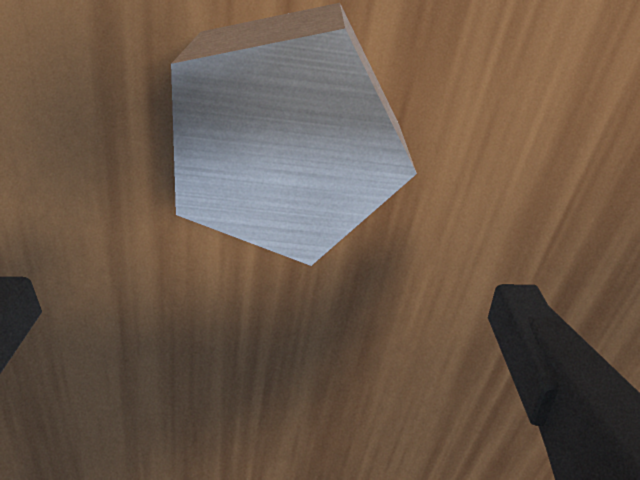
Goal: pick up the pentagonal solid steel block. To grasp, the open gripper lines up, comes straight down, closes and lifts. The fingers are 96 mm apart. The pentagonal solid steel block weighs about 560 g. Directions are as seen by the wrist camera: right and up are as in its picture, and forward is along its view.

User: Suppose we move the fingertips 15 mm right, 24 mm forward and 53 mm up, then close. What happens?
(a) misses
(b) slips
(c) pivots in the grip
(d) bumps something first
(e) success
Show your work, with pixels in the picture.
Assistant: Open fingertips: (147, 80) and (519, 88)
Their height above the table: 7 mm
Way in: clear.
The fingers overlap it by 24 mm from their tips.
Width at the pads: 47 mm
Once gripped, the pads press on it about 20° from head-on.
Weight: about 560 g
Center of mass: (287, 132), 10 mm horizontally from the middle of where it's gripped
The pads can hold that.
Answer: e
